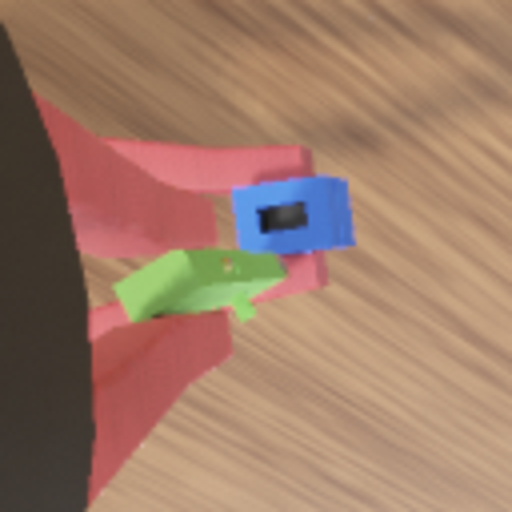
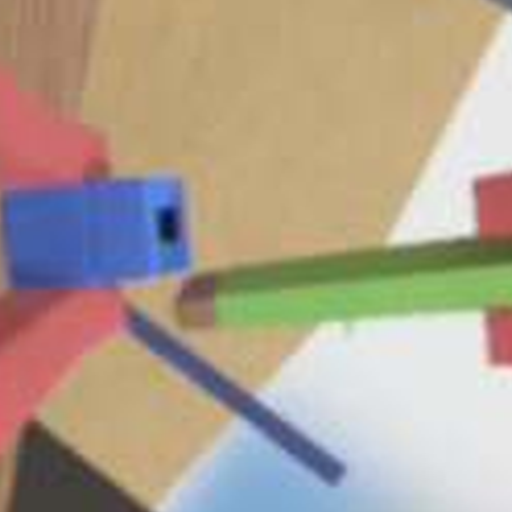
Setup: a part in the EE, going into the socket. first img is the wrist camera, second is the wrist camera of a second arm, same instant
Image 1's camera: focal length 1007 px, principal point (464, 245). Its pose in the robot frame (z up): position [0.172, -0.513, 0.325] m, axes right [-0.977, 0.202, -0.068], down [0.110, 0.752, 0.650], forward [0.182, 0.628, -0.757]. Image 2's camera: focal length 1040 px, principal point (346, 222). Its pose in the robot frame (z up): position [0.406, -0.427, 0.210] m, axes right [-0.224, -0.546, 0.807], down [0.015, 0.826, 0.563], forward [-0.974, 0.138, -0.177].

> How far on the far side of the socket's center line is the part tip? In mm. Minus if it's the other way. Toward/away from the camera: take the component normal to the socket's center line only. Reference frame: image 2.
-3.7

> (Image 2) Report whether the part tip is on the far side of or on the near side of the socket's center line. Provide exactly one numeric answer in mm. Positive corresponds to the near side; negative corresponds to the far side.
3.7

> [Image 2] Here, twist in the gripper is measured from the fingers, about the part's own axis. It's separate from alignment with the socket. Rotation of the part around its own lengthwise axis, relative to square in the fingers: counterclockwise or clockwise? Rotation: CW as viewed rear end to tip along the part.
Counterclockwise

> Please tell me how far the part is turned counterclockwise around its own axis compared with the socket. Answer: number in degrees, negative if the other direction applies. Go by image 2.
22

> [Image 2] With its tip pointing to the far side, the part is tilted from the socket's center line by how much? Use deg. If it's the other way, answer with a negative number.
0
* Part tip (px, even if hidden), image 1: (268, 276)
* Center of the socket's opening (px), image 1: (282, 217)
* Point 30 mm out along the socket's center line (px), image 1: (237, 215)
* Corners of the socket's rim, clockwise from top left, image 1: (256, 207), (305, 200), (308, 227), (259, 234)
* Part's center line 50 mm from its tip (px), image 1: (178, 284)
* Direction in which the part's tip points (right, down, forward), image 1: [0.11, 0.01, 0.99]
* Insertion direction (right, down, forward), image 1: [0.10, -0.01, 0.99]
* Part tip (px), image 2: (181, 302)
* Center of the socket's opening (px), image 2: (168, 225)
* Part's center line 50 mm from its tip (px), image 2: (503, 268)
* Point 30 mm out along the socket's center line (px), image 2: (352, 207)
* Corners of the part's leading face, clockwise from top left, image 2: (184, 279), (190, 301), (177, 327), (171, 303)
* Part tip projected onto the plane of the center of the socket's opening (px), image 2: (167, 303)
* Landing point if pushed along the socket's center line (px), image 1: (271, 276)
